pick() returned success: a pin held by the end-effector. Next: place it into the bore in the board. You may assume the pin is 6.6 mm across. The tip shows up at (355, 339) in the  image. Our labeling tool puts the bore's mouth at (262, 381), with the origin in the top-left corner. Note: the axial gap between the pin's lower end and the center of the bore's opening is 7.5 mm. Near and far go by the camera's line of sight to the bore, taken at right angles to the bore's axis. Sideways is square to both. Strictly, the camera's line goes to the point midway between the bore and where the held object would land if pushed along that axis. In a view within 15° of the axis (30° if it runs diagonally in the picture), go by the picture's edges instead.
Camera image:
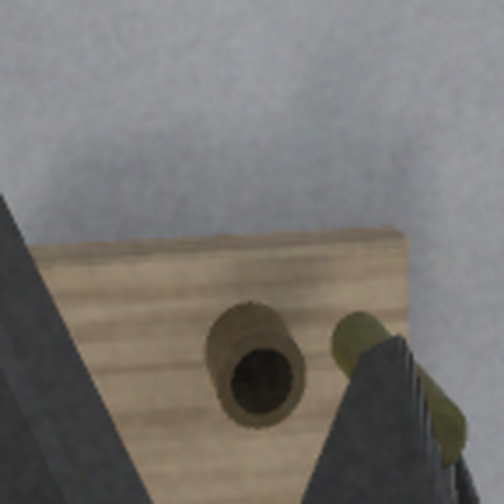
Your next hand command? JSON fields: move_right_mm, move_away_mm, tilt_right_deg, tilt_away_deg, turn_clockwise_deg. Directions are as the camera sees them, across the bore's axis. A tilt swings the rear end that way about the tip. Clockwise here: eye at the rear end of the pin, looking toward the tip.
{"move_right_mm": -11.4, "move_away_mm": 0.3, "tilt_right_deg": -2, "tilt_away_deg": -1, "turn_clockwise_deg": 0}
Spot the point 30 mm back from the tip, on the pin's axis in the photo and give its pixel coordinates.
(437, 437)
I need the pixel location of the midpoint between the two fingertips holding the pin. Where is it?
(413, 405)
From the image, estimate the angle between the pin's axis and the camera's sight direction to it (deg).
22.8°
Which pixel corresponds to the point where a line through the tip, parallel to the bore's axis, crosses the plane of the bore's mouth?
(341, 319)
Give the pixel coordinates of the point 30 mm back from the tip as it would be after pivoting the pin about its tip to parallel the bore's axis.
(425, 441)
